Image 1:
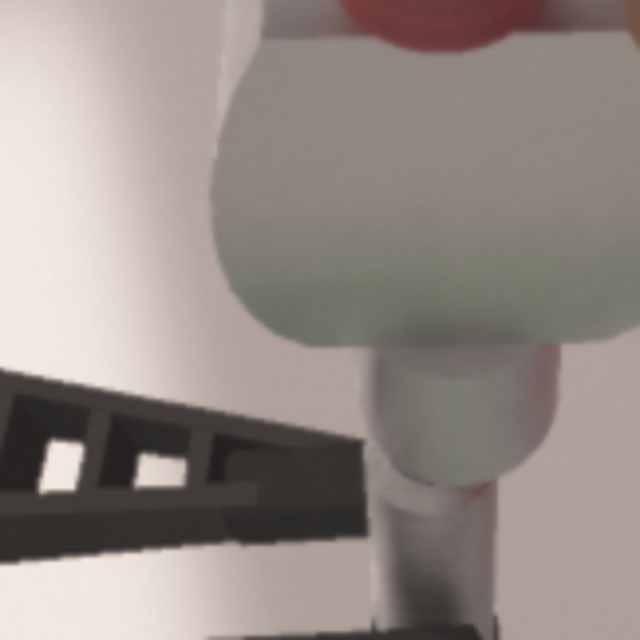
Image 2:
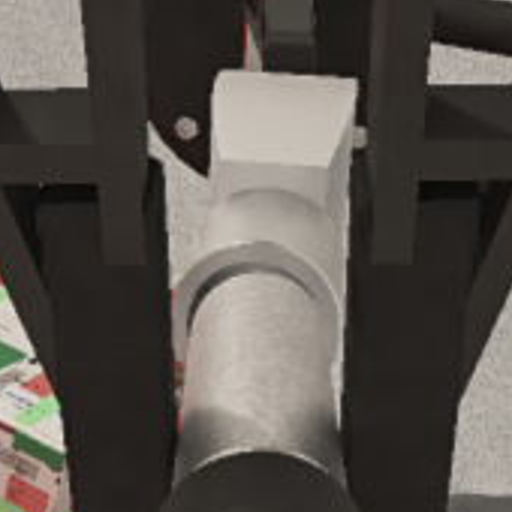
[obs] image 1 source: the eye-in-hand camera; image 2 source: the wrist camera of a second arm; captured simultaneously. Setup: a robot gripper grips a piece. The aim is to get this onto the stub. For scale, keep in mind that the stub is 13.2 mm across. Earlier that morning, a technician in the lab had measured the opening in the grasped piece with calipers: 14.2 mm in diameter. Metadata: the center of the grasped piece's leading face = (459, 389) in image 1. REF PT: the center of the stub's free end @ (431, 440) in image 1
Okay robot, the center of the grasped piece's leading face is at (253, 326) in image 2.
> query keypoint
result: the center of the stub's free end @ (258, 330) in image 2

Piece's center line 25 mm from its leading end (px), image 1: (453, 250)
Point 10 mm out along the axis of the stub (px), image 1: (429, 385)
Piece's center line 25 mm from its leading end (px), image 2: (269, 253)
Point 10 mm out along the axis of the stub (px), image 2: (258, 297)
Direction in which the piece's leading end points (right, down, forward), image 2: [-0.09, 0.45, -0.89]
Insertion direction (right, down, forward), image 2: [-0.02, 0.44, -0.90]
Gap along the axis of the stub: 9 mm
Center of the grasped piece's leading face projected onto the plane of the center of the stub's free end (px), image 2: (253, 356)
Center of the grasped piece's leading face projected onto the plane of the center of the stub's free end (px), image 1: (459, 437)

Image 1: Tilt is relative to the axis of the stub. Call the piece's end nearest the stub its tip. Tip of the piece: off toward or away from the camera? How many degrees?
Away, 4°

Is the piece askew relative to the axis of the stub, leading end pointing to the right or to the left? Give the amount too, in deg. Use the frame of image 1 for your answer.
1 degree right

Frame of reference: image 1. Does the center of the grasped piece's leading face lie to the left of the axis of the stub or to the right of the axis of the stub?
Right
